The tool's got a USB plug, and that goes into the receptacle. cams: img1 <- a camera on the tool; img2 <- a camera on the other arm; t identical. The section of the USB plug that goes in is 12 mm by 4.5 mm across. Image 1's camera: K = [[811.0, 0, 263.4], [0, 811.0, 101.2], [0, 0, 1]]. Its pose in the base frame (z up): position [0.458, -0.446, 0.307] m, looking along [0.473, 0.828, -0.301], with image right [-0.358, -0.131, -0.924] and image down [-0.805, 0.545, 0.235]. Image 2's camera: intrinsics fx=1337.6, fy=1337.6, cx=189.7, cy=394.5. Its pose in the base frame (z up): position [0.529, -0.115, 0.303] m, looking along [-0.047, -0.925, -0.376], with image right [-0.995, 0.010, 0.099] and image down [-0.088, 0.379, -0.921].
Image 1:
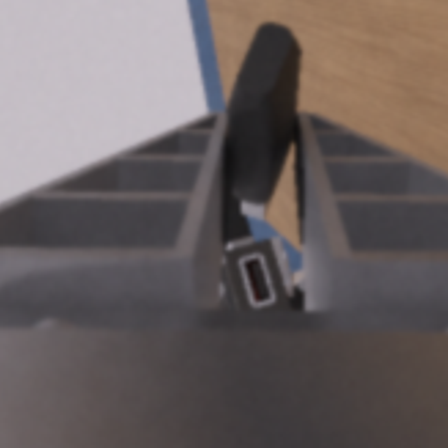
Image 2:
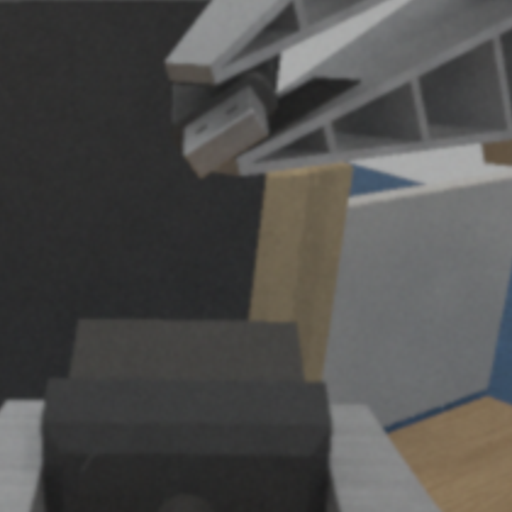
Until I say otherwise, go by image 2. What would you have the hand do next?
Turn the USB plug 35.1° anticlockwise, as seen from its rear end. Shift the USB plug 5.2 mm to the left. Then push it straight in.
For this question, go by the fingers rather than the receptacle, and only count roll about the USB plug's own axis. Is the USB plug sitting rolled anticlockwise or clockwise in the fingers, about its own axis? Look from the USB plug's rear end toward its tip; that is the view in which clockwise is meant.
clockwise
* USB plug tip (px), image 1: (263,189)
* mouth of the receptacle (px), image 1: (257,279)
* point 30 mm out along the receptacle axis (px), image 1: (256,239)
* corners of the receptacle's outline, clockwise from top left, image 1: (242,261), (259,256), (272,299), (254,304)
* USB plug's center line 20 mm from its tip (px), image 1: (264,141)
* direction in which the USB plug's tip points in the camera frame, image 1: [0.00, 0.51, 0.86]
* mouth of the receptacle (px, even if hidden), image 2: (187,379)
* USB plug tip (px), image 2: (225,144)
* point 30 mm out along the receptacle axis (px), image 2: (188,256)
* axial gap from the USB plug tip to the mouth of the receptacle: 69.5 mm
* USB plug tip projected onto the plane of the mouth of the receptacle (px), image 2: (239,380)
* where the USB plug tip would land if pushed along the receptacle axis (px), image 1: (262,298)
